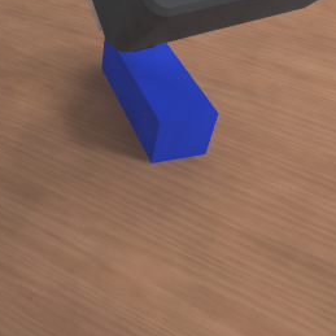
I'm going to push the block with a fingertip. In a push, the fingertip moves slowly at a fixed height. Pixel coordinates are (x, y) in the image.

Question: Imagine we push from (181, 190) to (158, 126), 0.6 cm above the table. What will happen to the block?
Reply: It slides along with almost no turn.
